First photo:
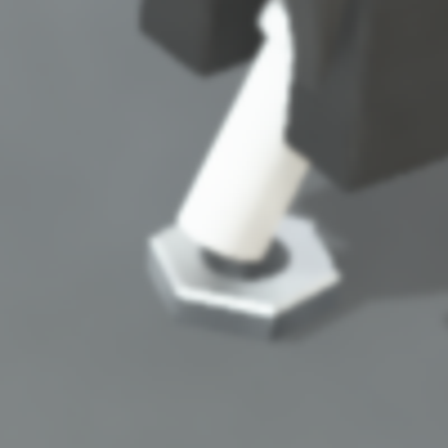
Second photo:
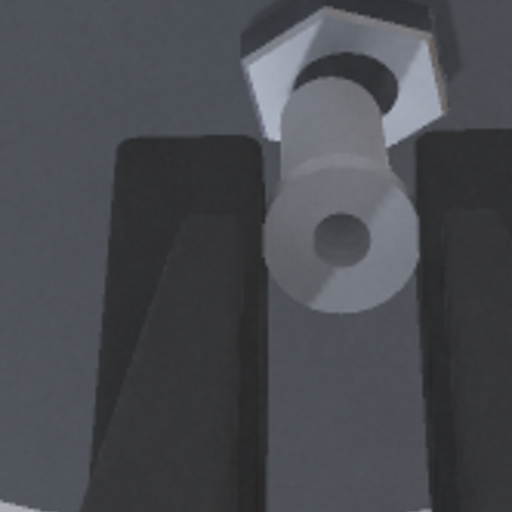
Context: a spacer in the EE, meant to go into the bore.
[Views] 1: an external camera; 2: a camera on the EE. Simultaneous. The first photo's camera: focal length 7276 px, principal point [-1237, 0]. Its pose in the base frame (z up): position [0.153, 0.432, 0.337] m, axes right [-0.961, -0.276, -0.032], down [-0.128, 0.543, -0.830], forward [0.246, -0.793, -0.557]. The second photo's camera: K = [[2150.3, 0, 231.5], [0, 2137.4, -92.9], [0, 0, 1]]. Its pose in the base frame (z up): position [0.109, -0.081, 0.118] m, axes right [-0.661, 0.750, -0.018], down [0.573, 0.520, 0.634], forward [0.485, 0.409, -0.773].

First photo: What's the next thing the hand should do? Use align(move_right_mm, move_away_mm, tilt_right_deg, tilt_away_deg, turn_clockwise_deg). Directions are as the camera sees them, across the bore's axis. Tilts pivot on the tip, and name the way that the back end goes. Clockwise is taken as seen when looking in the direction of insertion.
align(1.8, 0.3, -19, -16, 0)
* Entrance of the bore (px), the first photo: [244, 254]
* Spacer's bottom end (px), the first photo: [221, 237]
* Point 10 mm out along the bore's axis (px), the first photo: [256, 143]
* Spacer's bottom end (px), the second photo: [331, 125]
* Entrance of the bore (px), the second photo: [345, 91]
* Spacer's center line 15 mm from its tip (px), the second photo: [339, 216]
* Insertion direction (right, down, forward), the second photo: [0.02, -0.63, 0.77]
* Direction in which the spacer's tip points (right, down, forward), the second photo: [0.01, -0.25, 0.97]
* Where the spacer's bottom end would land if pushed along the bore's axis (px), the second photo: [330, 108]
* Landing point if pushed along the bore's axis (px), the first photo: [219, 254]
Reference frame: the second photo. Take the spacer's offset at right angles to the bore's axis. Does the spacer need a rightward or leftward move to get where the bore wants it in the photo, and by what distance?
Rightward, 1.0 mm
